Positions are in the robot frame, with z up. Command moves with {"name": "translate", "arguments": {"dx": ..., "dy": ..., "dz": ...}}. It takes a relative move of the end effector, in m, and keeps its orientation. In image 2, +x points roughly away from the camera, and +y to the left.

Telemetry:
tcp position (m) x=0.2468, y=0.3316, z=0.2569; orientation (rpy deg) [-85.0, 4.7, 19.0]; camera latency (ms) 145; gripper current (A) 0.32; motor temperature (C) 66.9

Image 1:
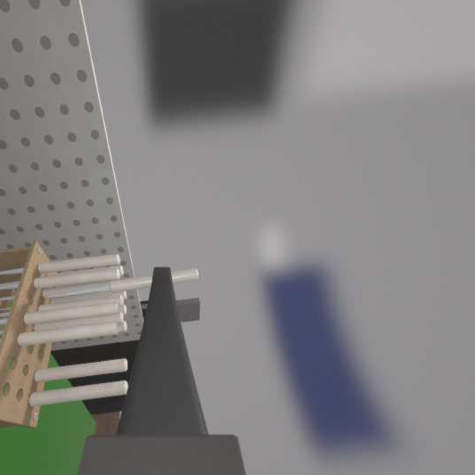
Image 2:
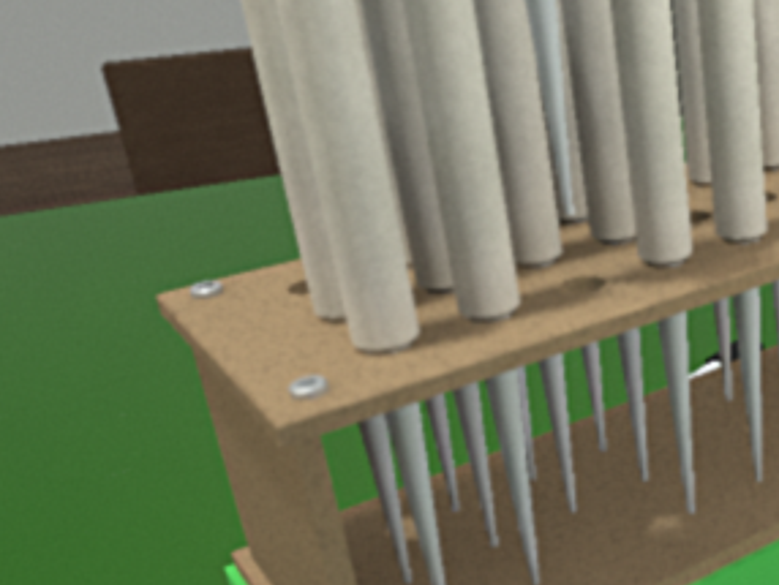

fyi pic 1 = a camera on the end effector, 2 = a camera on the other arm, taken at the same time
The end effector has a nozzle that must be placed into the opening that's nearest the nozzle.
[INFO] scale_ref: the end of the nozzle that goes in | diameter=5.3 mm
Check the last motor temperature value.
66.9 C

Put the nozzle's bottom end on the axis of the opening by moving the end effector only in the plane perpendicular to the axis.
{"name": "translate", "arguments": {"dx": 0.0006, "dy": -0.0004, "dz": 0.0000}}

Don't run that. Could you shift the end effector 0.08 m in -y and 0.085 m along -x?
{"name": "translate", "arguments": {"dx": -0.0850, "dy": -0.0800, "dz": 0.0000}}
